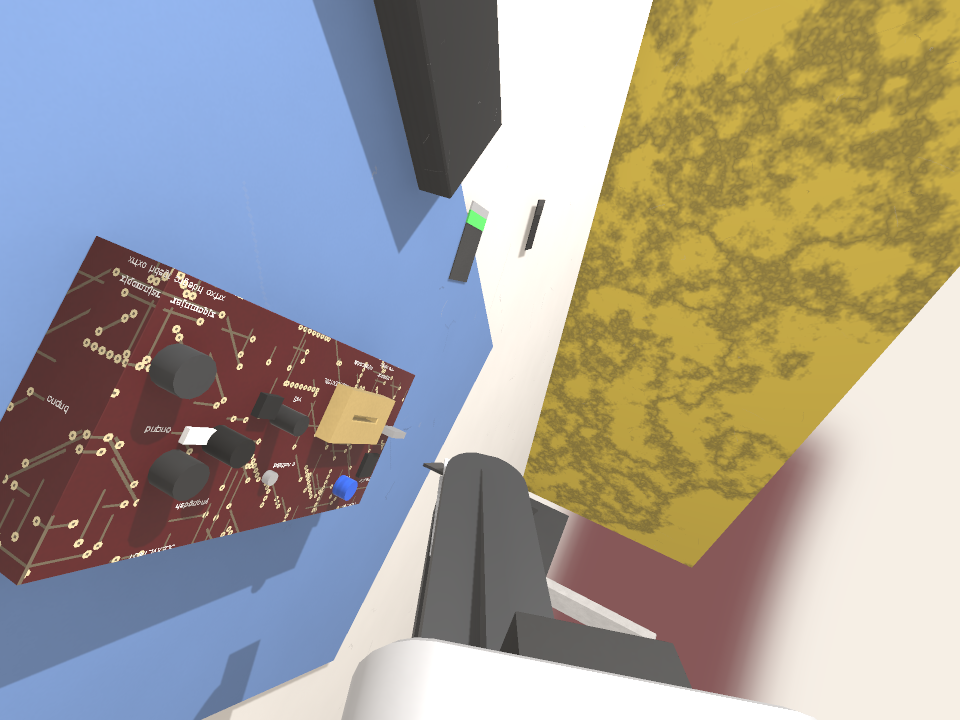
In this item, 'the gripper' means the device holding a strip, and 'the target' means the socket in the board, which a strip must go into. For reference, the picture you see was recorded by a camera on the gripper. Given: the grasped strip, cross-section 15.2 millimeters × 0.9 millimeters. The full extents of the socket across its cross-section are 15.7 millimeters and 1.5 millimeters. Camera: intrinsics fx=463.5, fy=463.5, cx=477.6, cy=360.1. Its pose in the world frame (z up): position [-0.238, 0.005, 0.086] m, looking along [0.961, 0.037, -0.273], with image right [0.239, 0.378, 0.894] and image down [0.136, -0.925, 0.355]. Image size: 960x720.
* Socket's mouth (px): (365, 419)
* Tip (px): (432, 464)
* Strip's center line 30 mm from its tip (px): (521, 507)
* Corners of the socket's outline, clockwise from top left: (354, 415), (378, 419), (376, 423), (352, 420)
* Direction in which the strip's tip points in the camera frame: [-0.88, -0.35, 0.31]
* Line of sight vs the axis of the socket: 65°
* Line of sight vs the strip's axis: 72°
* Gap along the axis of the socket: 22 mm
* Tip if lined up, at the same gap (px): (428, 449)
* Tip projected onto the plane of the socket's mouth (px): (373, 435)
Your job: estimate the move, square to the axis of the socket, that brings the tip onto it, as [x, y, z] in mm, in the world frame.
[-9.3, 5.3, 0.0]
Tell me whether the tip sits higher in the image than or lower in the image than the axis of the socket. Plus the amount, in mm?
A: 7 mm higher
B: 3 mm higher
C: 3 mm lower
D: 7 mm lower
C
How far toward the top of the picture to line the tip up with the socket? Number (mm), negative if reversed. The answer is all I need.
+3
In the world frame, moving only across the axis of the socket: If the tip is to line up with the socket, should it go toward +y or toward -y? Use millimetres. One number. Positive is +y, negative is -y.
+5
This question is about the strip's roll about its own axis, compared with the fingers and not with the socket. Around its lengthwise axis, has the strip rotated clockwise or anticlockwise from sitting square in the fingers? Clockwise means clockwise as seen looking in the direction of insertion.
Clockwise
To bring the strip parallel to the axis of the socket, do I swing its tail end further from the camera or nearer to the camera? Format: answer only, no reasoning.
Further
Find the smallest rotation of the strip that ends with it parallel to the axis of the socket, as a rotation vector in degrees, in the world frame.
[0, 2, 0]
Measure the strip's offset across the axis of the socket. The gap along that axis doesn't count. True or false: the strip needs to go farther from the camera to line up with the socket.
False
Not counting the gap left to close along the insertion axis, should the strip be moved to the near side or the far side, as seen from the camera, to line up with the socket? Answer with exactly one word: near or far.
near
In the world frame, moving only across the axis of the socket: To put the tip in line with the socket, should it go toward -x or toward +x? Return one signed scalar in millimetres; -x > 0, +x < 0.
+9
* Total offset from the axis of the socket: 11 mm
